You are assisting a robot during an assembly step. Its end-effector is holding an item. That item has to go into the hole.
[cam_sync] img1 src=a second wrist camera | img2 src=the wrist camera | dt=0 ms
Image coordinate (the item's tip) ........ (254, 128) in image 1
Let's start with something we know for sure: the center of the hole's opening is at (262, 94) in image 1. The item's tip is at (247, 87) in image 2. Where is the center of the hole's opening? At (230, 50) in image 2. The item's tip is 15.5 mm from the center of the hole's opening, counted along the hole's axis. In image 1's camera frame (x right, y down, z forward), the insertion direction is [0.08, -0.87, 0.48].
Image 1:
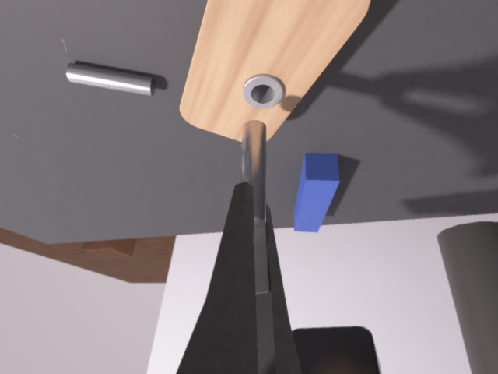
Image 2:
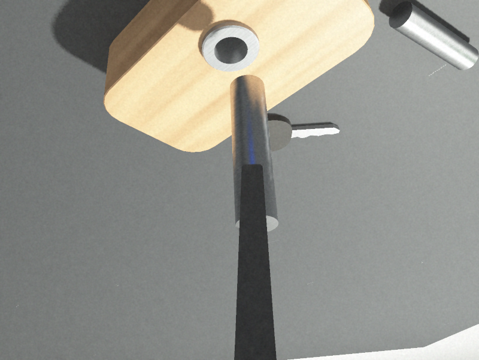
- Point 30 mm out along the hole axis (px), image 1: (258, 156)
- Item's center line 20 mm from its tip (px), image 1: (253, 172)
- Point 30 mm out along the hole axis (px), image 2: (240, 137)
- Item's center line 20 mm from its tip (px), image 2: (251, 152)
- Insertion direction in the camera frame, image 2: [-0.09, -0.85, 0.52]
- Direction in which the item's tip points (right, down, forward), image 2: [-0.04, -0.85, 0.52]
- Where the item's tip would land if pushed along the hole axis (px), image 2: (241, 46)
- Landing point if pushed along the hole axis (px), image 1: (257, 99)
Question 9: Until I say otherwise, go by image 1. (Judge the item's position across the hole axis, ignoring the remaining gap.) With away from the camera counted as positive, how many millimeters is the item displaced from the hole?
2.5 mm
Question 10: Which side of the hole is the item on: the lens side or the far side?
the far side
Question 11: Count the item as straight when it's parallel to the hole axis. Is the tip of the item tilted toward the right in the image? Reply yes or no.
no
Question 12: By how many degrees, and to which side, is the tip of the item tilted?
2° to the left
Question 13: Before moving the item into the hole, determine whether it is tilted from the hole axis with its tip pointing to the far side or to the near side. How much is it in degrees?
Far side, 1°
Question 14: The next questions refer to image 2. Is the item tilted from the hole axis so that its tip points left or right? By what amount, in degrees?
Right, 3°
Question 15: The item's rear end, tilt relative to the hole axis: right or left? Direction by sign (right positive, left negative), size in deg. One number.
-3
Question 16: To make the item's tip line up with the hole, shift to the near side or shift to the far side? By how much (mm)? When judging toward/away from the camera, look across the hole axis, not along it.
Far side, 1.1 mm
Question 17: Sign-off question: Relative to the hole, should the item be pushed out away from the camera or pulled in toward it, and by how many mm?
Out away from the camera, 1.1 mm
